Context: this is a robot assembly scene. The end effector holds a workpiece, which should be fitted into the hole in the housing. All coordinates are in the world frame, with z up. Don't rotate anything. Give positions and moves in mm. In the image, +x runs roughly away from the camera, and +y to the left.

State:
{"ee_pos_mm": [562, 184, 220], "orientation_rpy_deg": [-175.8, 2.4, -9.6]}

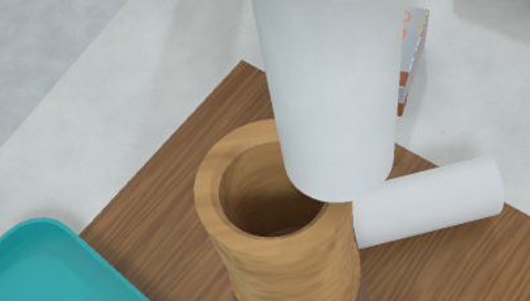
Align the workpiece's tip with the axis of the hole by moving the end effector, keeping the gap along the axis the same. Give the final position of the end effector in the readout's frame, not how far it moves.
[563, 203, 220]

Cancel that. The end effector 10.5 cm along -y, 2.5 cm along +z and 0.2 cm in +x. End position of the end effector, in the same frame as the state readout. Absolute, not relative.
[564, 79, 245]

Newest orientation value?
[-175.8, 2.4, -9.6]
